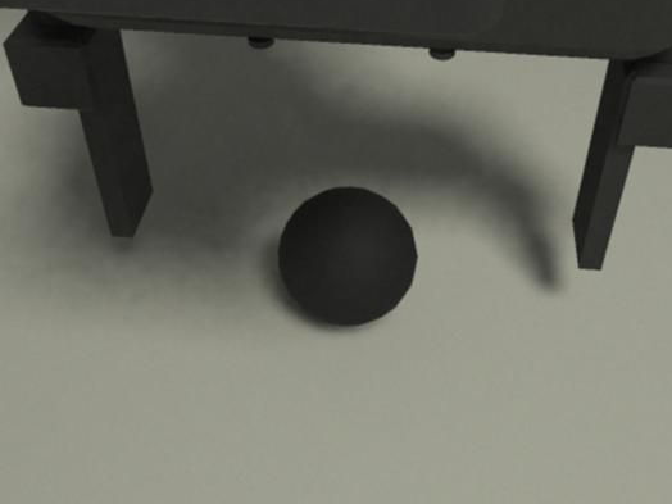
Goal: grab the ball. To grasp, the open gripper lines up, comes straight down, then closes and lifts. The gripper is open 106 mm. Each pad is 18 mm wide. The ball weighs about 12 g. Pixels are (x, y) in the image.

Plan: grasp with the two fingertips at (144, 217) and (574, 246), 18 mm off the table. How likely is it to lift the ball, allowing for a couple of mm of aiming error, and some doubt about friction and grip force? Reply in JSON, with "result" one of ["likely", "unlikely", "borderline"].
{"result": "likely"}
